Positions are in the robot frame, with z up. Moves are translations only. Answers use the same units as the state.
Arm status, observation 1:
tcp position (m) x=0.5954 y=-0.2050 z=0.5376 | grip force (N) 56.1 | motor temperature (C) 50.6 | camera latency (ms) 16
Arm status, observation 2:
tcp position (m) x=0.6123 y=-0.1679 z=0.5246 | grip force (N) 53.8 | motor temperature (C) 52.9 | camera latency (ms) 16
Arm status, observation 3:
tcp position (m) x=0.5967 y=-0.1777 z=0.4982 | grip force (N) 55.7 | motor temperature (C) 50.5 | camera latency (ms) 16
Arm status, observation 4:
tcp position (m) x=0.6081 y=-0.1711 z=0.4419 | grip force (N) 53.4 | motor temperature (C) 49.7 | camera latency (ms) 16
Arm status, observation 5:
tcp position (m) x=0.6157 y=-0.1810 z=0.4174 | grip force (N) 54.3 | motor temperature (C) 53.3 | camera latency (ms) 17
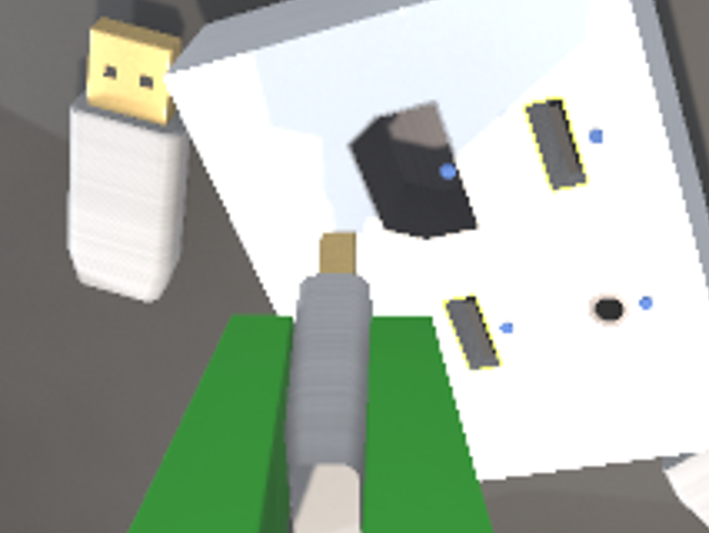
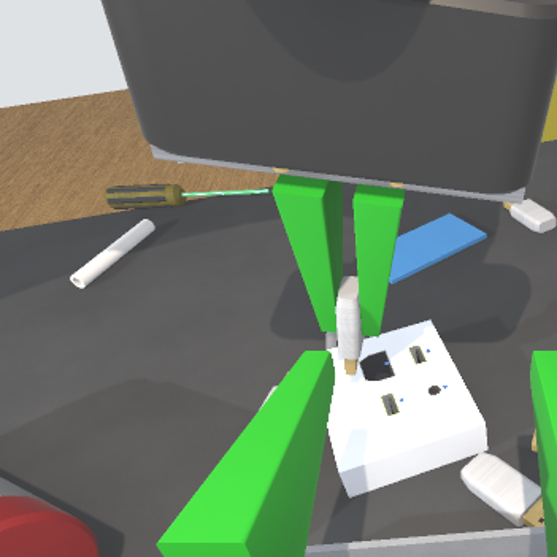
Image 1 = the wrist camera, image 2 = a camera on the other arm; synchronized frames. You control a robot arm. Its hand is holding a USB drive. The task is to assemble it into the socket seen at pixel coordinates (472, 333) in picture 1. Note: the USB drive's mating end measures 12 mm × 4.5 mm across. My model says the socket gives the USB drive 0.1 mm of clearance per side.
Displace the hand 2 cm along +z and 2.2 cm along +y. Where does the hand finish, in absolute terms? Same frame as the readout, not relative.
x=0.6157 y=-0.1590 z=0.4374
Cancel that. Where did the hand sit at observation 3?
x=0.5967 y=-0.1777 z=0.4982
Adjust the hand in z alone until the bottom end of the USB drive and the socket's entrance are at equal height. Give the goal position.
x=0.6157 y=-0.1810 z=0.4075
